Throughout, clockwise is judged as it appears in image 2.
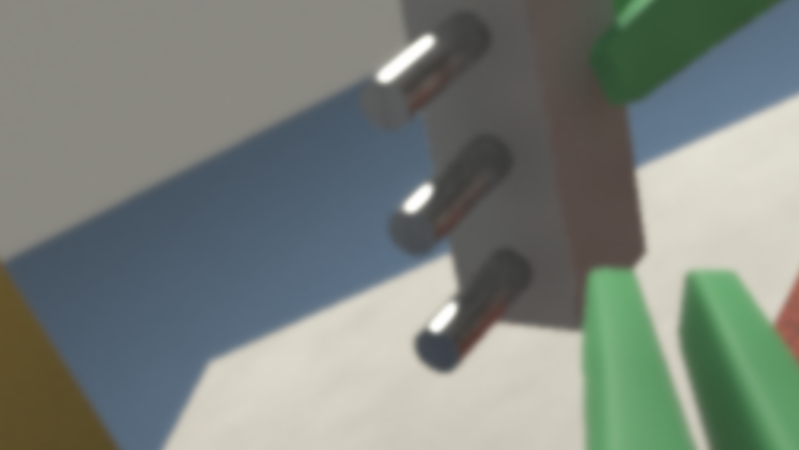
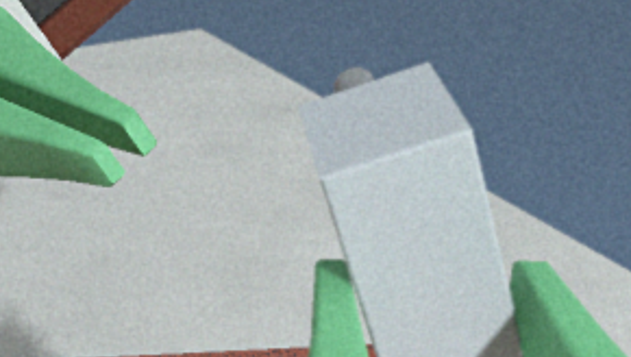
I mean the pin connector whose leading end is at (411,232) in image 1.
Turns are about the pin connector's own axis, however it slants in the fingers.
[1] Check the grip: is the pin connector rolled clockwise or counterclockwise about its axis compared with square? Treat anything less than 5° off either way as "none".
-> counterclockwise
